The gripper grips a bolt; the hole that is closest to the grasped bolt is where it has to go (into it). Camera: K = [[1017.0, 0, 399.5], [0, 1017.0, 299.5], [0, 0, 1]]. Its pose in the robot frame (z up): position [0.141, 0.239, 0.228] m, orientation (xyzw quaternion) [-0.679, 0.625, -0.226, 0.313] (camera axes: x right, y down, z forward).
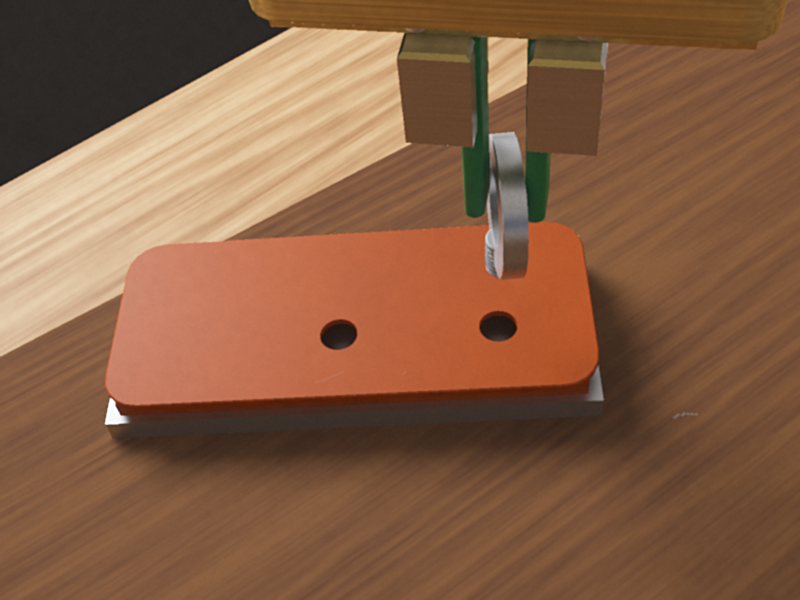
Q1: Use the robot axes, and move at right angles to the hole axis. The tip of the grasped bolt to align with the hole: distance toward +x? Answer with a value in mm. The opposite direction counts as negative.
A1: -4
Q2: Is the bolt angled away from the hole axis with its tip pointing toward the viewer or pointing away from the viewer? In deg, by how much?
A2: 0°
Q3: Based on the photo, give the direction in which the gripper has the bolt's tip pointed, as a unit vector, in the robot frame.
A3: [0.12, 0.04, -0.99]
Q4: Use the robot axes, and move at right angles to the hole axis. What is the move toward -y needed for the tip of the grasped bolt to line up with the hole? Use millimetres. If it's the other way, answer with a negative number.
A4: -1
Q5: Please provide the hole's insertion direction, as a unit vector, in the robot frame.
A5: [0.12, 0.01, -0.99]
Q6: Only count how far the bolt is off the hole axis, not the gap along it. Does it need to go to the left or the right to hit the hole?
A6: left
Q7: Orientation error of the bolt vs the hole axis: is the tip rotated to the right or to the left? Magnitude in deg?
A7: Left, 2°
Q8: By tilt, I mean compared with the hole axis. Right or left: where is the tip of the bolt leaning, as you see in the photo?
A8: left
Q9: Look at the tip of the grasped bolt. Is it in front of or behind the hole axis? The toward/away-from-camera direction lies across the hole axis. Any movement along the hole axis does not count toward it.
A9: Behind
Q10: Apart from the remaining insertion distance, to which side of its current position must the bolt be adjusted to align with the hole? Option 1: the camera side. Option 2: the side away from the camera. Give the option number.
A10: 1
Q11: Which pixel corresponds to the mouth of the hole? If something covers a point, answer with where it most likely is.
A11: [498, 326]
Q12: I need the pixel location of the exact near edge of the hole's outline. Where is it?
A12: [498, 341]
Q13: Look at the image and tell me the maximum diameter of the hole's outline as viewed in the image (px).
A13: 39 px
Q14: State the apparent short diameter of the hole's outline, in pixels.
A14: 31 px
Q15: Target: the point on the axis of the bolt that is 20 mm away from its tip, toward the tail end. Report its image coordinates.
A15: [505, 215]
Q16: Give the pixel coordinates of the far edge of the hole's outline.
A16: [498, 310]
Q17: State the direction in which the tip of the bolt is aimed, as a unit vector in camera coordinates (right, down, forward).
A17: [0.05, 0.61, 0.79]
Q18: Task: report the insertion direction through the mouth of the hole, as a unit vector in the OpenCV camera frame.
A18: [0.08, 0.61, 0.79]
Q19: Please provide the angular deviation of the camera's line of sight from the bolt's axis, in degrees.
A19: 40°
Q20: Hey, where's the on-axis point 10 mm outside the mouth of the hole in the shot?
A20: [497, 304]
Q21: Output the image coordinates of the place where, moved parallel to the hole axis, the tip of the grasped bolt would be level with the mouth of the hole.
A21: [503, 316]
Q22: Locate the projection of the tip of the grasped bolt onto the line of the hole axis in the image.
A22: [497, 275]
